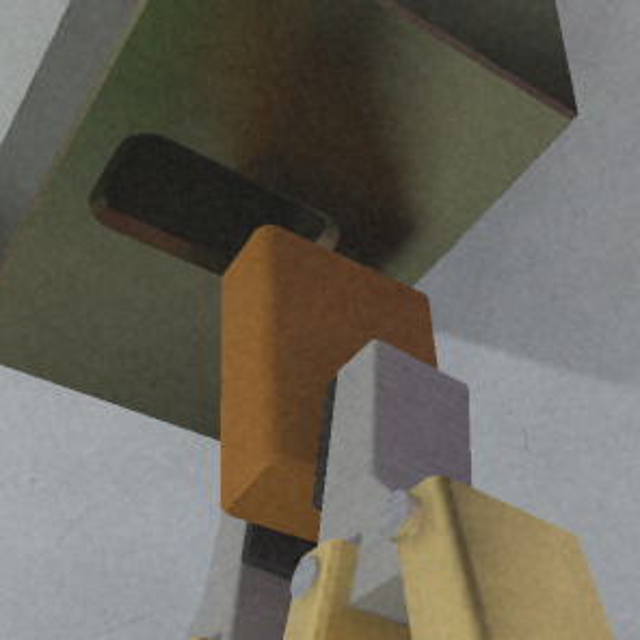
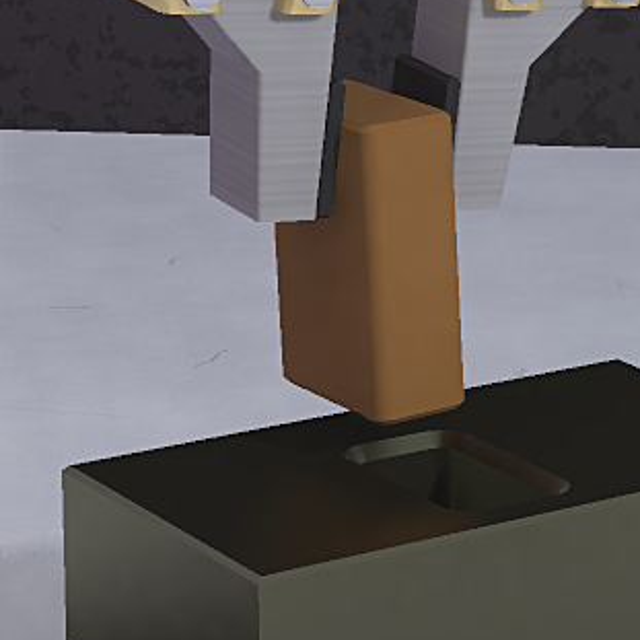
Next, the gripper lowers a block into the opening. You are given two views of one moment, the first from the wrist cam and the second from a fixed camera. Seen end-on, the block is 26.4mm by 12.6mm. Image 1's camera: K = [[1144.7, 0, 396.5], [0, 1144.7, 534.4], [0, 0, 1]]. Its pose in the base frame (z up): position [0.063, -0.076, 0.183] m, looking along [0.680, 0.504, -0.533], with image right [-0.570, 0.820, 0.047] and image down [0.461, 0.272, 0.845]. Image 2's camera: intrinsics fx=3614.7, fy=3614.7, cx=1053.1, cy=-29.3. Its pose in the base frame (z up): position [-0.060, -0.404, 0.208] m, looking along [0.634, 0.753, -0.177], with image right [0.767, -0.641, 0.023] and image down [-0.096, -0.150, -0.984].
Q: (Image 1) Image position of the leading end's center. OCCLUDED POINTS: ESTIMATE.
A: [327, 287]

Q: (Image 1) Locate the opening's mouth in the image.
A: [216, 221]

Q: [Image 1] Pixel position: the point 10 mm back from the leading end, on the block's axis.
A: [330, 342]

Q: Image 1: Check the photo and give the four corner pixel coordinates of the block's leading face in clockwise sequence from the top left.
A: [265, 222], [426, 295], [381, 344], [224, 278]

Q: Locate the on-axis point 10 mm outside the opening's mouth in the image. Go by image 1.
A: [213, 276]

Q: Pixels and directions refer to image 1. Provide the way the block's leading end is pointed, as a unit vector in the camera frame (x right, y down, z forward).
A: [-0.08, -0.83, 0.55]

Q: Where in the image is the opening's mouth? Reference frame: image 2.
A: [455, 469]

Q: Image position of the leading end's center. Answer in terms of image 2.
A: [372, 393]

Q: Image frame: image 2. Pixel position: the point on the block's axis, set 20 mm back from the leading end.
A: [364, 239]

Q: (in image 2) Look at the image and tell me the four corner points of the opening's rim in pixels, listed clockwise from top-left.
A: [350, 451], [447, 432], [563, 487], [465, 509]

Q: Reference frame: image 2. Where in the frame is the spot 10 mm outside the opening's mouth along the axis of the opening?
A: [455, 391]

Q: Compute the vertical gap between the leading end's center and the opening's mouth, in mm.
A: 6.4

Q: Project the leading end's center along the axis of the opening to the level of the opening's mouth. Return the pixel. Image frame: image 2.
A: [373, 443]

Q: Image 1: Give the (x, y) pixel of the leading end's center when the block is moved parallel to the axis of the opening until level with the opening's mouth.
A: [326, 252]

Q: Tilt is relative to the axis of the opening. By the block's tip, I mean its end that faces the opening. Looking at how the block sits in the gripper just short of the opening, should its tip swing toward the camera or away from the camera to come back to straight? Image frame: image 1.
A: Its tip should swing 1.7° toward the camera.

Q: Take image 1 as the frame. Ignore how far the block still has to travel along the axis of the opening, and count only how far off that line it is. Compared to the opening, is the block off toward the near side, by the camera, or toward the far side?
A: Toward the far side, 4.8 mm.

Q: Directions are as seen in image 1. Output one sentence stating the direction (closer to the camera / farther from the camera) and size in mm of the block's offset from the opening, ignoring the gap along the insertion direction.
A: The block is 4.8 mm farther from the camera.

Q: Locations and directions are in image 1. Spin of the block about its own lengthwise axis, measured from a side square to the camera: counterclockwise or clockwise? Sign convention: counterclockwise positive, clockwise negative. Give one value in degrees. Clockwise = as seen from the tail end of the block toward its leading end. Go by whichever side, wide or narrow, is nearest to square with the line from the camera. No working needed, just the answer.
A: -34.5

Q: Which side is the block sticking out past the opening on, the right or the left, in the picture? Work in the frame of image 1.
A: right

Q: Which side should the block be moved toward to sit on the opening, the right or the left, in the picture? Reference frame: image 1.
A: left

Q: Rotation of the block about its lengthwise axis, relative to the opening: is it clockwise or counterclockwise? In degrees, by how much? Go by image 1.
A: 0.0°
